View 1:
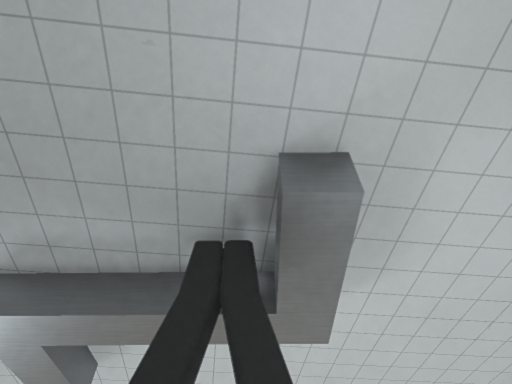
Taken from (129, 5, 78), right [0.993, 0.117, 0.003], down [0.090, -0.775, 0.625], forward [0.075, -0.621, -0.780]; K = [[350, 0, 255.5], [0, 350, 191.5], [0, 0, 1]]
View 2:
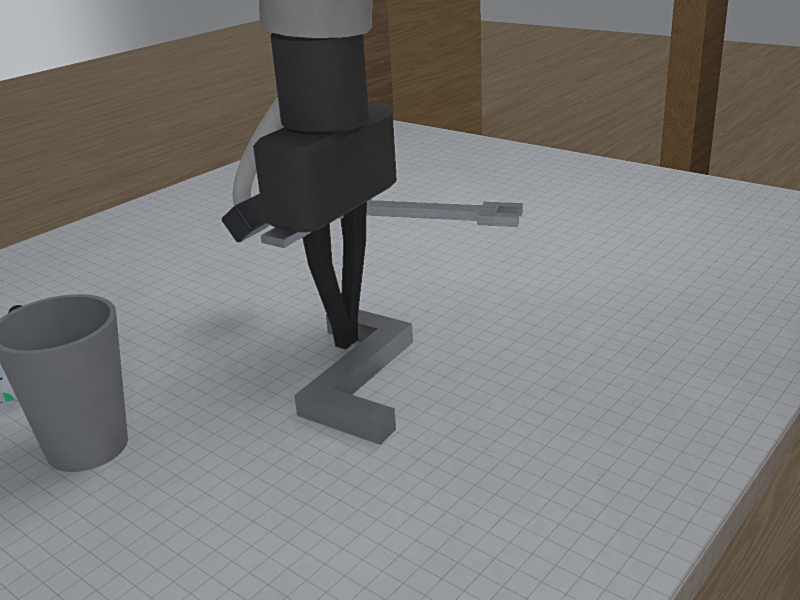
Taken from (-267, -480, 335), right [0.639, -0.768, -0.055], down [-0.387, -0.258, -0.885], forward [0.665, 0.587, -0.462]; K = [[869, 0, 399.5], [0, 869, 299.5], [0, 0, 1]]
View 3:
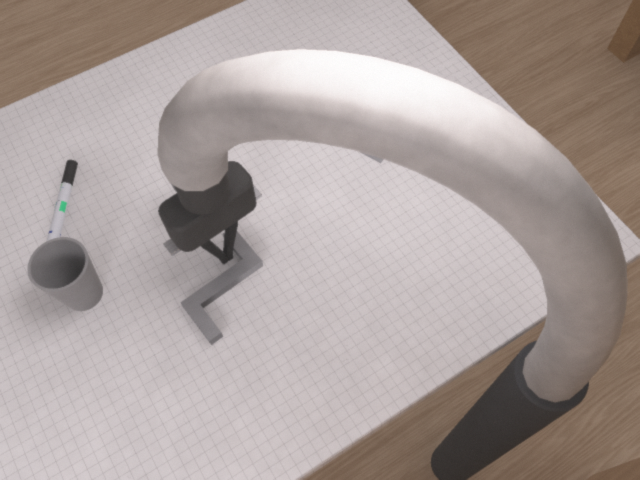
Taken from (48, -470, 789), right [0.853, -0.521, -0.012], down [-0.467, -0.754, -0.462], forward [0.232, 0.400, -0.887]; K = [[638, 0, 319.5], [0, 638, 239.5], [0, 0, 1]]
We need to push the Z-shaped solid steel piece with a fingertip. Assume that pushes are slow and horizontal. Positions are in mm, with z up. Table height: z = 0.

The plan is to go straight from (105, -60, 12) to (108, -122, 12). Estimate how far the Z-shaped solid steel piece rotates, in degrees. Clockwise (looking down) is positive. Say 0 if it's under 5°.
0
